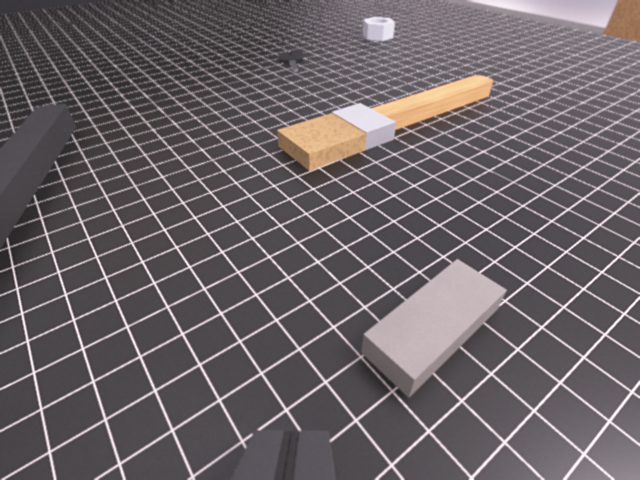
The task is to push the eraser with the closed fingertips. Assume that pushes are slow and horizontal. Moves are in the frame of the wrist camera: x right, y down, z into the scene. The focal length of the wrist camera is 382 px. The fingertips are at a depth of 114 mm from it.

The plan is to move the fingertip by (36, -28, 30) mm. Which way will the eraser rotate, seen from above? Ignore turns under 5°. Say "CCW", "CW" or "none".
CW

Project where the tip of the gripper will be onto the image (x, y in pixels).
(393, 332)

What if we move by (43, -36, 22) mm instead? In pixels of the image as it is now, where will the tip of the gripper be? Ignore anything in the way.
(415, 314)
